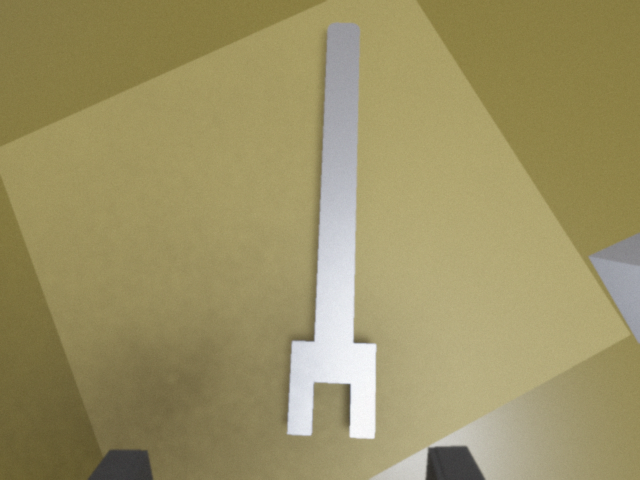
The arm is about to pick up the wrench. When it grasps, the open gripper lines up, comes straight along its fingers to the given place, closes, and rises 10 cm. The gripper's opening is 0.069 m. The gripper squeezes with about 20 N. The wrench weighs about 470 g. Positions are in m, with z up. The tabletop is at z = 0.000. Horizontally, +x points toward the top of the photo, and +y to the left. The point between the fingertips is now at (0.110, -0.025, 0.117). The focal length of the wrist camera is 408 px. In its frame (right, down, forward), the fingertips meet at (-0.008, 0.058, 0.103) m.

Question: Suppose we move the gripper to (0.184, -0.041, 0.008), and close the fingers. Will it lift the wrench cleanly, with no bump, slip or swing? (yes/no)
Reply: yes
